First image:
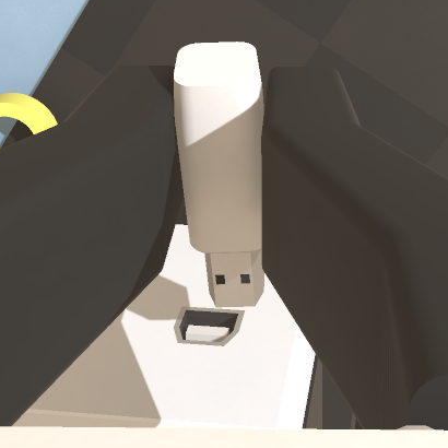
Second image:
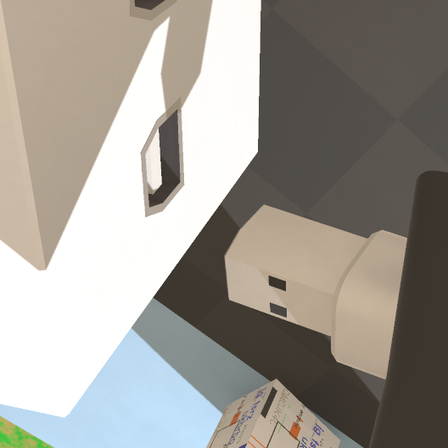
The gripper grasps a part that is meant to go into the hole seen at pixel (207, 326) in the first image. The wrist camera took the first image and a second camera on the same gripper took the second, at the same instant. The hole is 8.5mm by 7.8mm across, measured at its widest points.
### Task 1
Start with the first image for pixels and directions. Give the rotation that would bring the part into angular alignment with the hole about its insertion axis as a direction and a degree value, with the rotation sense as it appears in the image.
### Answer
clockwise 7 deg

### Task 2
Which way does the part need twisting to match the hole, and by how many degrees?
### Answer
Clockwise, 7°

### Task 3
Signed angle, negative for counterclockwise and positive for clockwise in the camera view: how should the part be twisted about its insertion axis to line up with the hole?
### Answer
7°

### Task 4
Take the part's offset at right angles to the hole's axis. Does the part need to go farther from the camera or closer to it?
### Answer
Farther from the camera, by 5.8 mm.

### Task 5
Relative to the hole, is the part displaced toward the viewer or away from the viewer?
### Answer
Toward the viewer

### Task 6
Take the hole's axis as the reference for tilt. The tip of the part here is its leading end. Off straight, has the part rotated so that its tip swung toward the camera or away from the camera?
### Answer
Away from the camera

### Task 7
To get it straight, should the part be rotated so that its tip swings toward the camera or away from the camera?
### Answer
Toward the camera

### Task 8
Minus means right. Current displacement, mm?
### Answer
-4.6 mm

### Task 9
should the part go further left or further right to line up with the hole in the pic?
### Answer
further left

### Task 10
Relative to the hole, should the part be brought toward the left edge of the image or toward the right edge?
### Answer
It should be brought toward the left edge.

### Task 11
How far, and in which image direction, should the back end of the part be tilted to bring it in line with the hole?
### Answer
3° to the right

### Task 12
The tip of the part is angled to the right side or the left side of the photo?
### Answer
It is angled to the right side.

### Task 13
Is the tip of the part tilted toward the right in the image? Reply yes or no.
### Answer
yes
